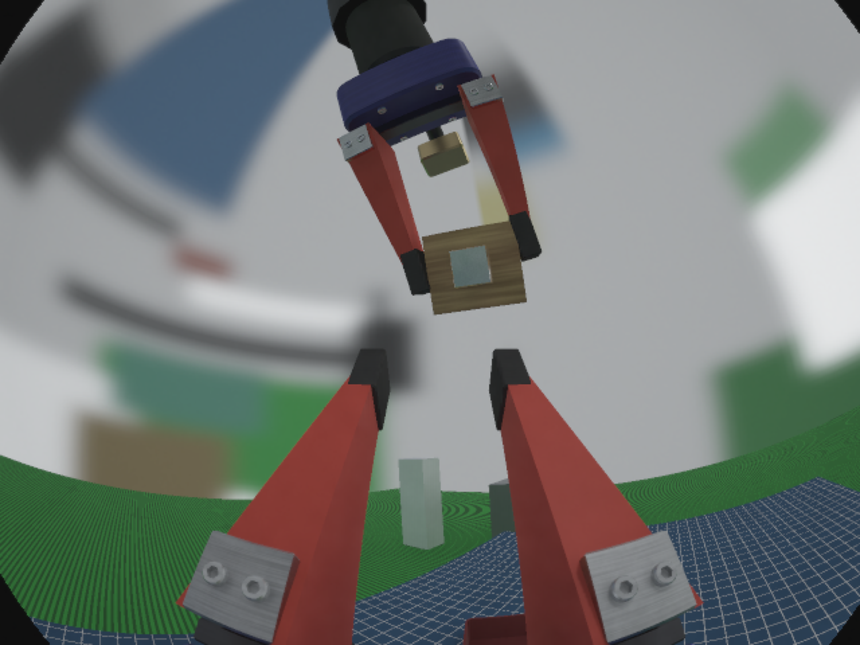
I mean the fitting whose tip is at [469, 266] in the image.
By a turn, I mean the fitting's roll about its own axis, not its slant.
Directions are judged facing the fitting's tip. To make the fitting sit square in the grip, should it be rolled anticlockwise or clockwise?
anticlockwise
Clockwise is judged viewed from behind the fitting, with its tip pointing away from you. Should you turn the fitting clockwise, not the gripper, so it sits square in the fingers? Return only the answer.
yes
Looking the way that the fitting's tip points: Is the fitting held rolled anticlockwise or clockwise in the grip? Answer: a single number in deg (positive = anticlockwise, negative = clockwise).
+9
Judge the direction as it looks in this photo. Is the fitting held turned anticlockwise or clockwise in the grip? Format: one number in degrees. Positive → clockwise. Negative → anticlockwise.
+9
